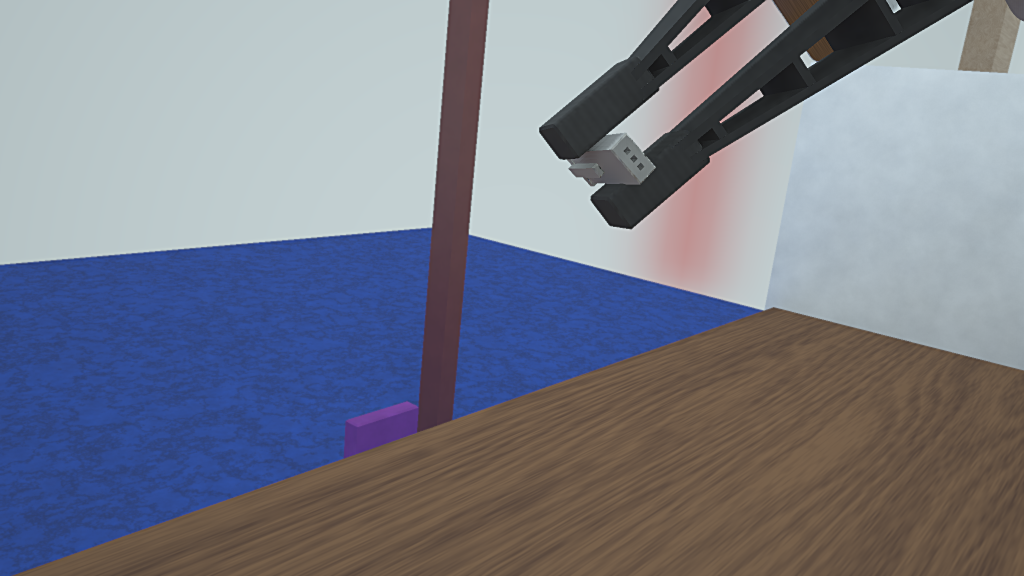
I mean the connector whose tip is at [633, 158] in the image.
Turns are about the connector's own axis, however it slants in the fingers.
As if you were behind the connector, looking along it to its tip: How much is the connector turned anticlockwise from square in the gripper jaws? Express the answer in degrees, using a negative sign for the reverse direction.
-5.9
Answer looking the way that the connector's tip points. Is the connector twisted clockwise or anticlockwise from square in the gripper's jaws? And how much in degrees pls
5.9° clockwise
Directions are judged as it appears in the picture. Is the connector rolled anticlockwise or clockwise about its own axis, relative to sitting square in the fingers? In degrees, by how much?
5.9° anticlockwise
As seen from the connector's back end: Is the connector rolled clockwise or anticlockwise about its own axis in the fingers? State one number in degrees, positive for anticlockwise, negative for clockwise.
-5.9
